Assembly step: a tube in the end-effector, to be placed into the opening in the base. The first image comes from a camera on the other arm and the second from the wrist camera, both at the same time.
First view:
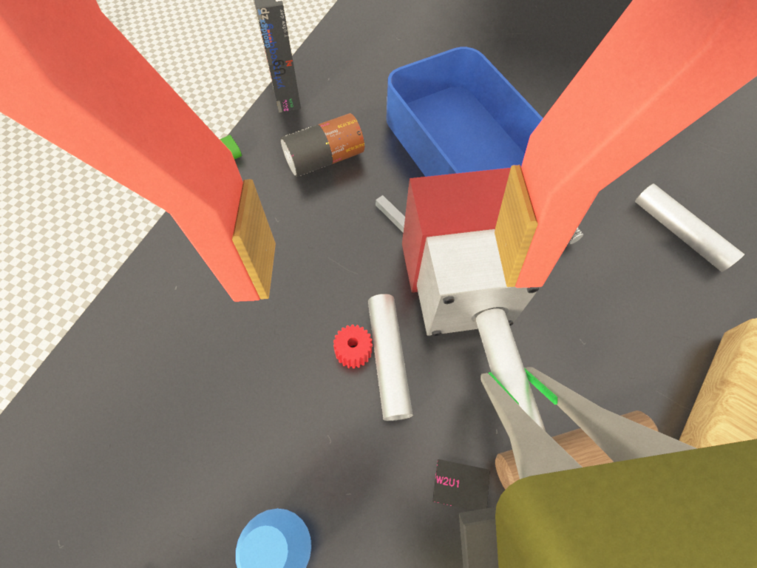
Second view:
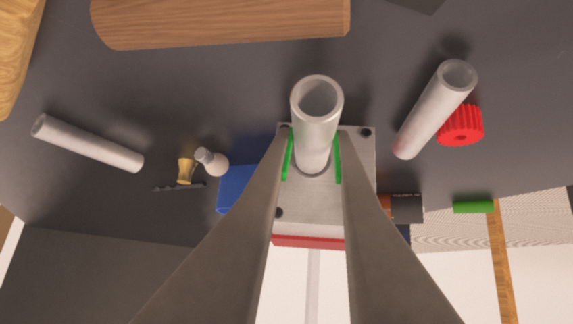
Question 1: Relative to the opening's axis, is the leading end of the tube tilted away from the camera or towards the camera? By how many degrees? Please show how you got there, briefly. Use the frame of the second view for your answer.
Leading end at (311, 158)
50 mm back along its center line: (313, 129)
If it were straight, that would be at (313, 115)
The difference has a component of 13.4 px towards the camera
At about 2.0 px/mm, that's 13.4 / 2.0 = 6.7 mm
Its rear end leans asin(6.7 / 50) = 8° that way, so its leading end points away from the camera
Answer: 8 degrees away
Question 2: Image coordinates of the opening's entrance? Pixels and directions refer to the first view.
(489, 314)
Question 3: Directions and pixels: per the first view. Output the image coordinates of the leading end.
(490, 316)
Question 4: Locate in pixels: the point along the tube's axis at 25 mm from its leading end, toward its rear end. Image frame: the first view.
(501, 352)
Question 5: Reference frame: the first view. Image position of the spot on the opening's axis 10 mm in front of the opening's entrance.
(494, 329)
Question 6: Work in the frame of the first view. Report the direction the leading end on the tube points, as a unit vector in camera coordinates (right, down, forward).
[-0.14, -0.82, 0.56]
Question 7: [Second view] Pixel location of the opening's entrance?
(310, 158)
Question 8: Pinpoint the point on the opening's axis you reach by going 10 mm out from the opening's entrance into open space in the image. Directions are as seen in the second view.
(311, 151)
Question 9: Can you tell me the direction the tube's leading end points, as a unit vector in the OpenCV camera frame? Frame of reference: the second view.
[0.03, 0.24, 0.97]
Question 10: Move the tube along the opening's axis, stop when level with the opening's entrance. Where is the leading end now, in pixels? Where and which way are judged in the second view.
(311, 159)
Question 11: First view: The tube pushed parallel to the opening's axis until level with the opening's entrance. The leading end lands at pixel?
(489, 314)
